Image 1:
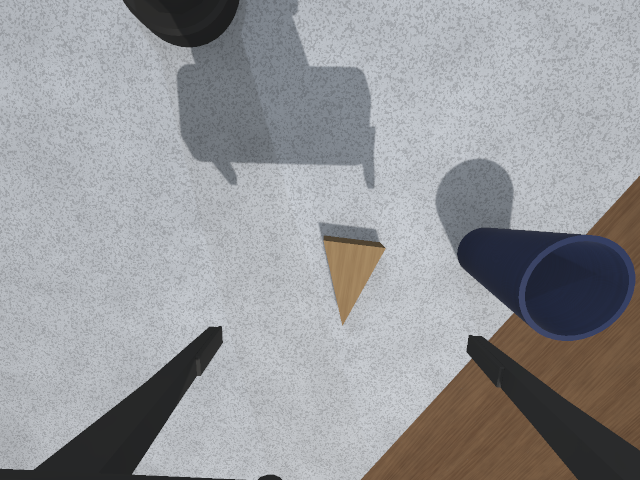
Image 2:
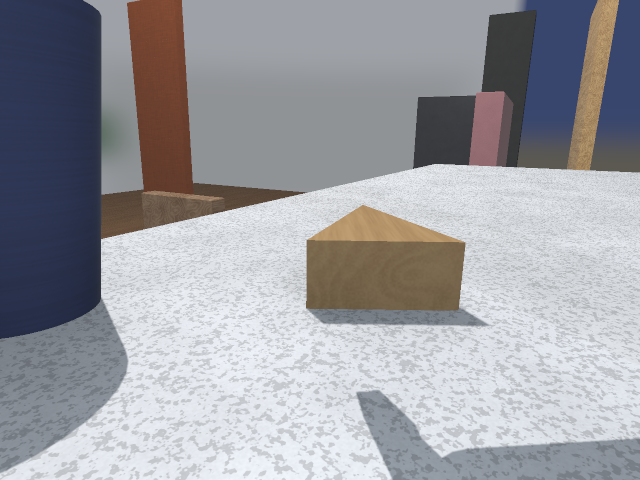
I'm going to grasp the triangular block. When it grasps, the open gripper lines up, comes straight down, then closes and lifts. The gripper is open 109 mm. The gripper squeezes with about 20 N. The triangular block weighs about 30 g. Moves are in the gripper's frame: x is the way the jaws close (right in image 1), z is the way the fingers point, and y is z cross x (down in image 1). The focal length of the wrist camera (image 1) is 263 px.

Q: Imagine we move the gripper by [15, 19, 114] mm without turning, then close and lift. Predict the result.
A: It's held firmly, and lifts cleanly.

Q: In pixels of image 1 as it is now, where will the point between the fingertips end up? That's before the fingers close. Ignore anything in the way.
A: [351, 285]

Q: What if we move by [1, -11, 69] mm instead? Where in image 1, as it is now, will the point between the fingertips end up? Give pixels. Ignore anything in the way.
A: [339, 269]

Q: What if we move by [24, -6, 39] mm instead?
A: [381, 292]

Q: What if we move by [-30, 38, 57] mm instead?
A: [292, 340]

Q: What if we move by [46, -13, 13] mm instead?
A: [437, 301]

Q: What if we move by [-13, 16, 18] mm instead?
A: [315, 346]

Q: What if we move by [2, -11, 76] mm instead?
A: [340, 266]

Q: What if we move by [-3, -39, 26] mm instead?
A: [337, 241]

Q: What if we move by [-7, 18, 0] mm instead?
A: [327, 374]
